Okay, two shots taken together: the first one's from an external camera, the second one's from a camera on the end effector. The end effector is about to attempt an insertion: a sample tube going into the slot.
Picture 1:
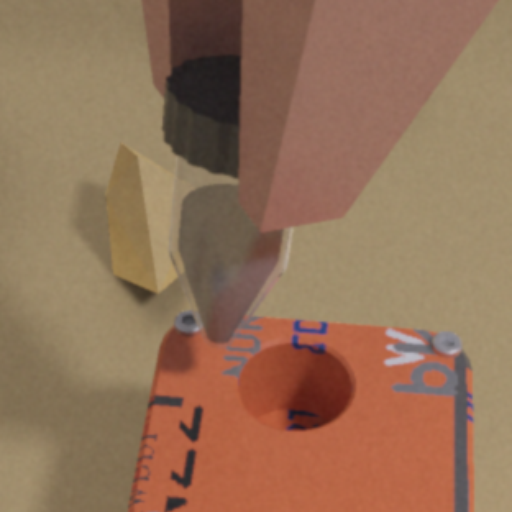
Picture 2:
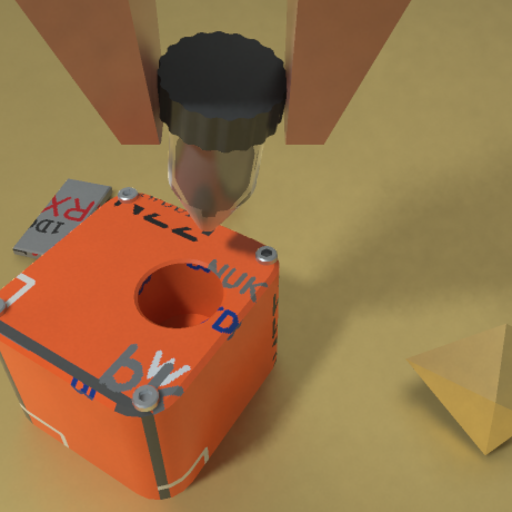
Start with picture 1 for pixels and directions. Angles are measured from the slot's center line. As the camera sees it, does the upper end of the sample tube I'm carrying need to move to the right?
No
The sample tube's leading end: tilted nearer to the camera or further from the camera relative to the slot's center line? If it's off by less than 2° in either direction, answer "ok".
Nearer
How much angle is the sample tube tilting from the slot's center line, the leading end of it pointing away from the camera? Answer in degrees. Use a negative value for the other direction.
-11.7
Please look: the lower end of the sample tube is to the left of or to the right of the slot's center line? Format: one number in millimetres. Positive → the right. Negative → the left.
-15
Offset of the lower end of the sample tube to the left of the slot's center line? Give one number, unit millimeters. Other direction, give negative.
+15
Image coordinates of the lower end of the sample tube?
[218, 340]
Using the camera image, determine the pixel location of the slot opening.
[295, 383]
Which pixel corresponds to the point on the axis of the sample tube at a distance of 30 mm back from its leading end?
[234, 202]
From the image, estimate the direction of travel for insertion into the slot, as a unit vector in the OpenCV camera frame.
[-0.06, 0.61, 0.79]
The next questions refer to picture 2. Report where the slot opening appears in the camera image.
[180, 291]
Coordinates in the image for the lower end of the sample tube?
[207, 223]
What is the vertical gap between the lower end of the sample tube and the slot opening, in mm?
12 mm
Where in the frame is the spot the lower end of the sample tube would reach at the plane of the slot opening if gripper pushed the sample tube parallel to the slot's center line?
[209, 255]
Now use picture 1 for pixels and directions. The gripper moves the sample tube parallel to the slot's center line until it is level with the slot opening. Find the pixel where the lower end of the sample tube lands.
[219, 380]
